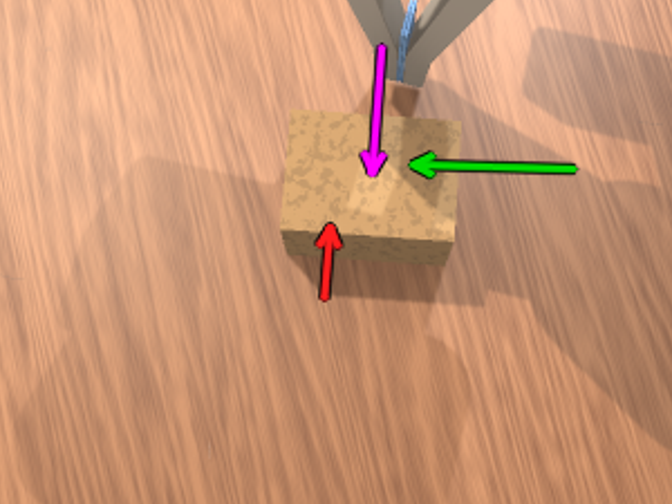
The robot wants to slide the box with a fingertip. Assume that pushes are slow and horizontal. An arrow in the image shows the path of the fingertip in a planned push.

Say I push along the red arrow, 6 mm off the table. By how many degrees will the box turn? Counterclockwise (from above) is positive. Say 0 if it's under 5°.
-14
